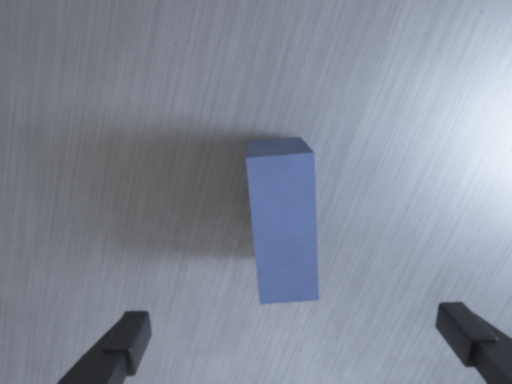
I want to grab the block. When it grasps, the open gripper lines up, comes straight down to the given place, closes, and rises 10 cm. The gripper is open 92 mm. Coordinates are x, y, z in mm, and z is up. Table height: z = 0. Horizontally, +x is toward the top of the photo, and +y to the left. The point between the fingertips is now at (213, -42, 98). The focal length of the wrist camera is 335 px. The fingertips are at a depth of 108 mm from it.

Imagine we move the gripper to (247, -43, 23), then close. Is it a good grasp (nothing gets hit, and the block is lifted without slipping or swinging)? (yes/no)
yes

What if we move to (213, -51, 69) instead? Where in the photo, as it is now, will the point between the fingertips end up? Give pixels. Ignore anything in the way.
(309, 272)

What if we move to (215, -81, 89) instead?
(404, 298)

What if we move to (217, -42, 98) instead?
(293, 308)

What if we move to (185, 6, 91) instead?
(158, 371)
